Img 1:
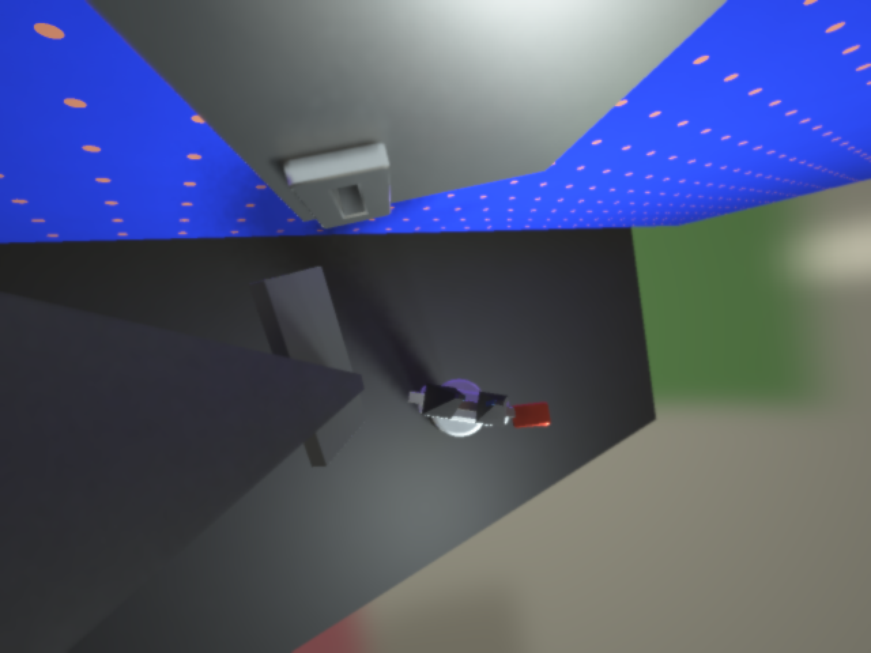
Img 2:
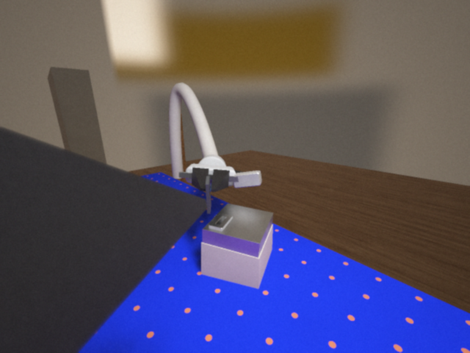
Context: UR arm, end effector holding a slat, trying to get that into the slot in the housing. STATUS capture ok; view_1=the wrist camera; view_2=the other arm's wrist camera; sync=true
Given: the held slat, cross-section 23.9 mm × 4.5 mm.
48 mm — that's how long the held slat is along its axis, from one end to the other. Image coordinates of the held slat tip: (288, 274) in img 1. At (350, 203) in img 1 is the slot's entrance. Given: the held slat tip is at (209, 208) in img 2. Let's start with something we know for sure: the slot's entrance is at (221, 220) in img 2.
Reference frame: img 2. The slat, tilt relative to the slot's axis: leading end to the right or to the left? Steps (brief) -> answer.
Leading end at (209, 208)
30 mm back along its center line: (208, 191)
If it were straight, that would be at (209, 189)
The difference has a component of 1.2 px to the left
At about 0.71 px/mm, that's 1.2 / 0.71 = 1.7 mm
Its rear end leans asin(1.7 / 30) = 3° that way, so its leading end points to the right
So: right
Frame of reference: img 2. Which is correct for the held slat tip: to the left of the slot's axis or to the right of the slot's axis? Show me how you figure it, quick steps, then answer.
Leading end at (209, 208), slot at (221, 220)
Gap along the axis ≈ 13.9 mm
Pushed straight in, it lands at (209, 217)
Its miss has a component of 12.0 px to the left
Scale that way ≈ 0.68 px/mm
Offset = 12.0 / 0.68 = 17.6 mm
So: left
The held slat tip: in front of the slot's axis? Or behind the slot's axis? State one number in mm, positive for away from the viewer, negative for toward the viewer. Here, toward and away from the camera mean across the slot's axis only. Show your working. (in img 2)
Img 2: leading end at (209, 208), slot at (221, 220)
Img 1: leading end at (288, 274), slot at (350, 203)
Let g be the gap along the axis, d the offset away from img 2's camera, and s the offset to the right in img 2
s ≈ -17.7 mm
In img 2 it looks 15.8 mm out along the axis: 0.87 g + 0.49 d + 0.02 s = 15.8
In img 1 it looks 13.6 mm out along the axis: 0.96 g - 0.25 d - 0.12 s = 13.6
Solving: g = 14.0 mm, d = 8.0 mm
So: 8.0
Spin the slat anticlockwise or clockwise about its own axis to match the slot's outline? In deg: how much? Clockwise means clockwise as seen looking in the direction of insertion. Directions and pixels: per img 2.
clockwise, 24°
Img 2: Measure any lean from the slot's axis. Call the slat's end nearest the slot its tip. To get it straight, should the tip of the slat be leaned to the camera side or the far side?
Lean it 9° to the camera side.
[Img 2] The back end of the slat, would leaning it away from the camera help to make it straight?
Yes
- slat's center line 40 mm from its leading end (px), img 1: (333, 415)
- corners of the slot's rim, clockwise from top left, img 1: (331, 190), (357, 185), (365, 213), (345, 218)
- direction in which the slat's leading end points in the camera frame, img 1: [-0.22, -0.95, -0.23]
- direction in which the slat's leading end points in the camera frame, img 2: [-0.01, 0.89, 0.46]
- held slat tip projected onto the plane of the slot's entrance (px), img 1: (273, 219)
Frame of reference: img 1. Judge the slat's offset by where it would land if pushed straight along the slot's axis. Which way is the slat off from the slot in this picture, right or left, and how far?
Left, 19.3 mm
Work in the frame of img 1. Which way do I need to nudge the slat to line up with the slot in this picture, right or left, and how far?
Right, 19.3 mm
